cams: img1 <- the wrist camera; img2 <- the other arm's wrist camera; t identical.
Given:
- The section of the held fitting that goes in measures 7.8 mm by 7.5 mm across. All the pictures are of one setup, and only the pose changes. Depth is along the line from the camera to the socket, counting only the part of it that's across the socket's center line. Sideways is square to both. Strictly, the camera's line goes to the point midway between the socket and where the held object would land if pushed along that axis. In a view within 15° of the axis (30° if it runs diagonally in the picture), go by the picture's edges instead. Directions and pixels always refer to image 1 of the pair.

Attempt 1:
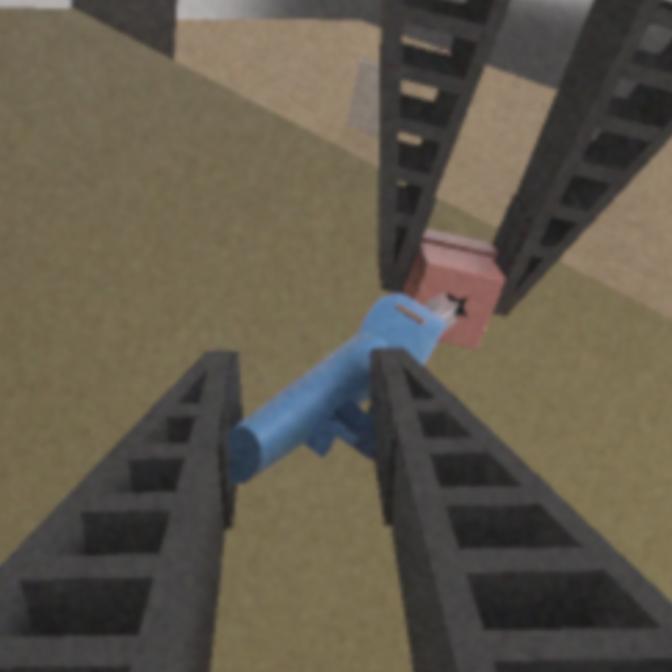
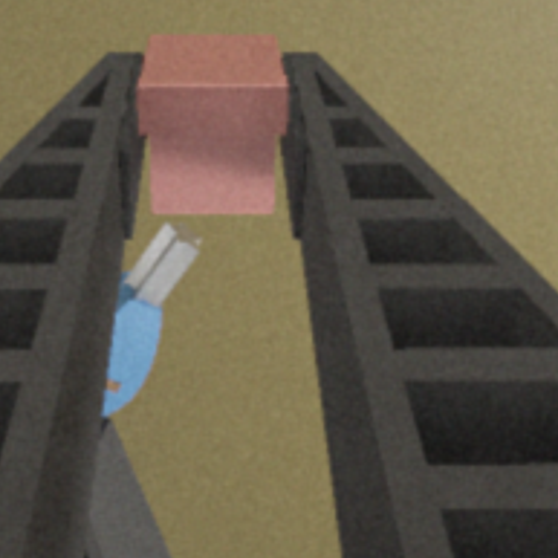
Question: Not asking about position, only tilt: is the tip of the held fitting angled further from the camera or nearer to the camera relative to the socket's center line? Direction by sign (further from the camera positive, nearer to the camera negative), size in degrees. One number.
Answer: 21

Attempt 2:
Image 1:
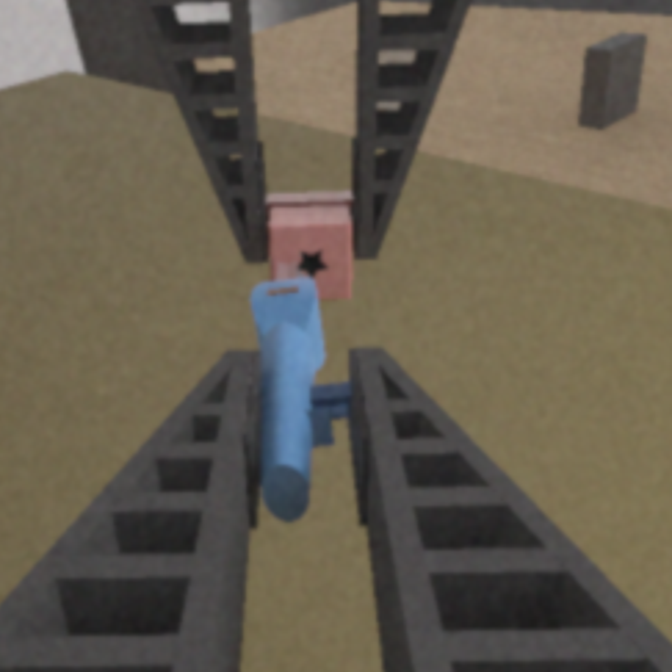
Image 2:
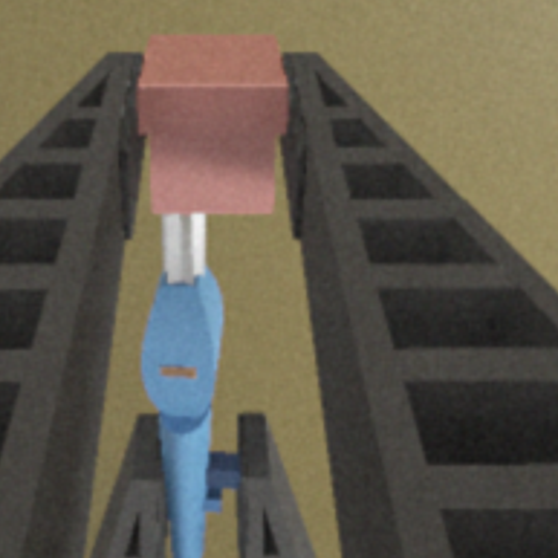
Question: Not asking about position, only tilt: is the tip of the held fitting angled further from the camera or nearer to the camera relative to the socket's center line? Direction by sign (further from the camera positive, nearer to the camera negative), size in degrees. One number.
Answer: 0

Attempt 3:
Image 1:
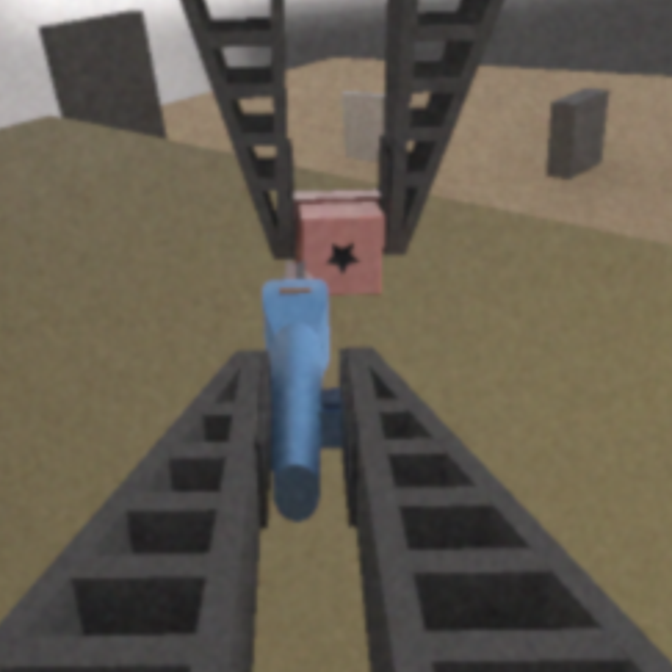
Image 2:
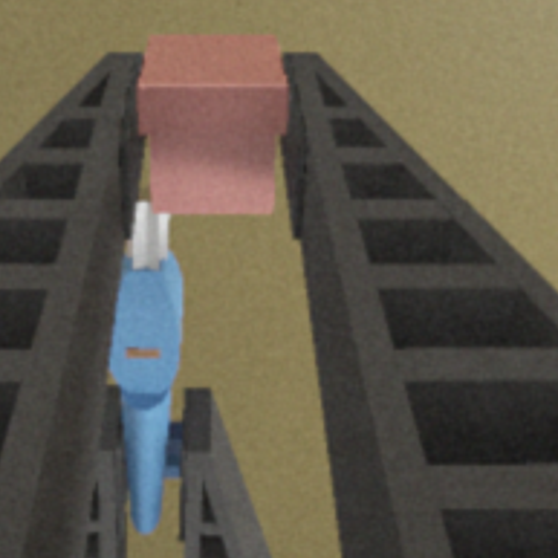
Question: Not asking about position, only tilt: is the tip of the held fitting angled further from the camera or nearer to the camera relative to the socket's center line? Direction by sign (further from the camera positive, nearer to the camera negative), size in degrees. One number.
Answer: -3

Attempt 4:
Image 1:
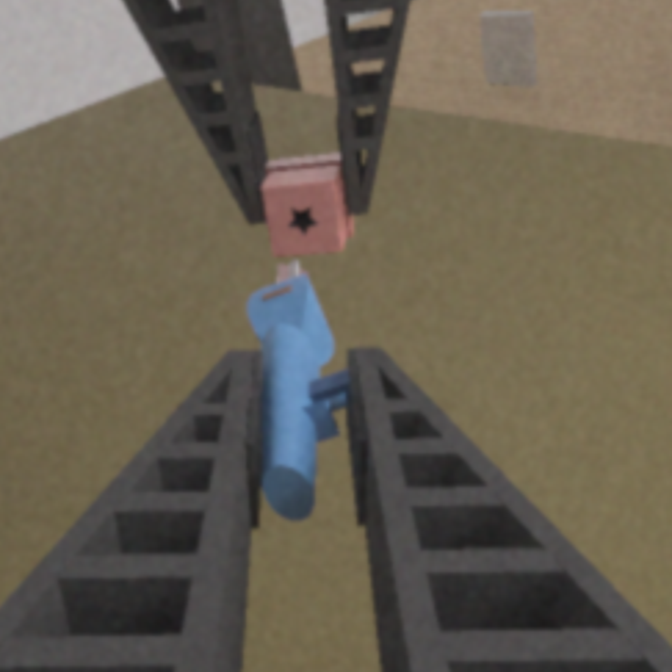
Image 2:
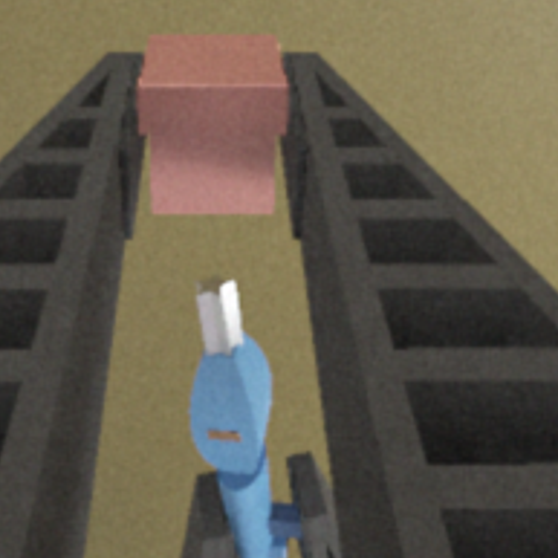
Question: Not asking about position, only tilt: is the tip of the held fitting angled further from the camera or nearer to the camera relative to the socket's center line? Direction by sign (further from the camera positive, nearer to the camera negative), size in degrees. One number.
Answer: 4
